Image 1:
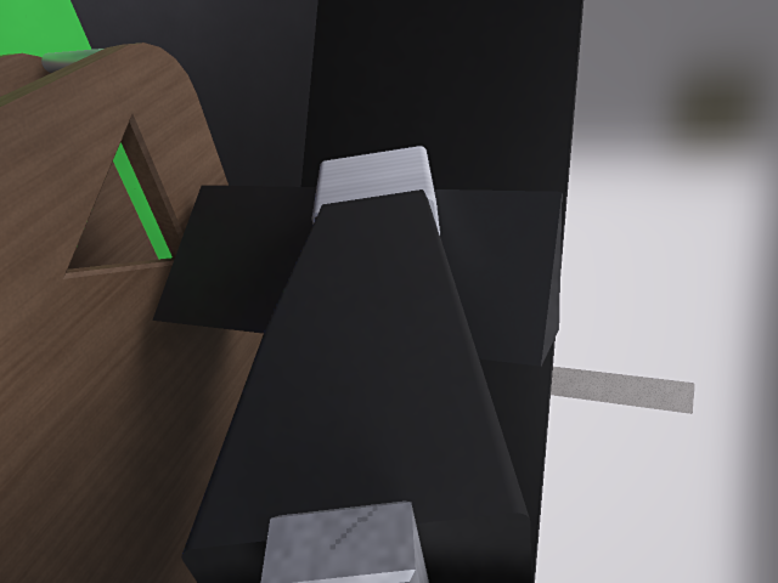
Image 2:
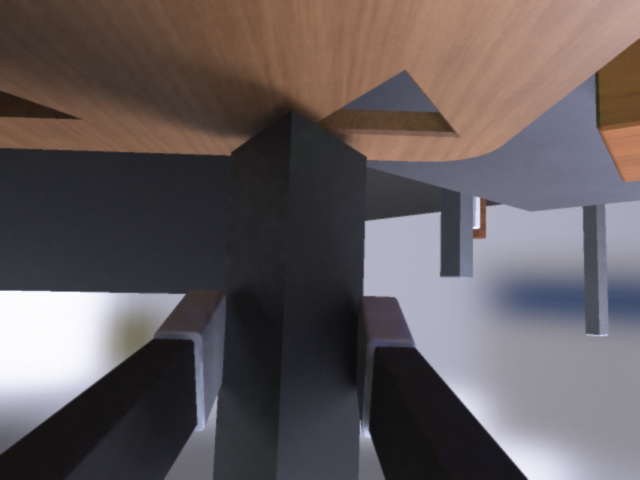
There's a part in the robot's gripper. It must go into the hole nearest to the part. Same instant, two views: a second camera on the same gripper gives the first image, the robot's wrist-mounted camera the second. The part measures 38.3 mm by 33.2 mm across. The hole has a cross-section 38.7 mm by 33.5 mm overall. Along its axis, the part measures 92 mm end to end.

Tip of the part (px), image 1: (202, 268)
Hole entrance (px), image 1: (136, 218)
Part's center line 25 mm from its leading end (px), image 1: (283, 274)
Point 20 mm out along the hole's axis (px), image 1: (206, 221)
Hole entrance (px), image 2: (386, 117)
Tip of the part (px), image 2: (297, 142)
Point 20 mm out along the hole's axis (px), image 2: (385, 201)
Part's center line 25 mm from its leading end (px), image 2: (293, 238)
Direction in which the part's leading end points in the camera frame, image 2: [0.04, -0.99, 0.10]
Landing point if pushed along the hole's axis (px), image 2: (297, 129)
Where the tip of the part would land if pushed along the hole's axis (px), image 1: (192, 267)
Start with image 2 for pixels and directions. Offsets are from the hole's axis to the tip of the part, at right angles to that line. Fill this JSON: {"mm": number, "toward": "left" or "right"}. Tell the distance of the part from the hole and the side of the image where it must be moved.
{"mm": 21.9, "toward": "right"}
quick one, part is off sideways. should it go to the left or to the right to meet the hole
to the right
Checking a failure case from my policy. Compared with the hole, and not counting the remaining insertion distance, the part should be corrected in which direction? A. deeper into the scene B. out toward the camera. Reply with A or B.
B
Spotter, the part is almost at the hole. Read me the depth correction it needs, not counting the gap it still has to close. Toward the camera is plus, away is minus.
+9.8 mm
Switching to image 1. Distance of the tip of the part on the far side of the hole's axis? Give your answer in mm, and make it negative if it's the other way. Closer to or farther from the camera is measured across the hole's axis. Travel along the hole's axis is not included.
21.1
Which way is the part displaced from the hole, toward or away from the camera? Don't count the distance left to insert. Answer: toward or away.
away
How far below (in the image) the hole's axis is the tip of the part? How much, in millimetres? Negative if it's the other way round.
11.5
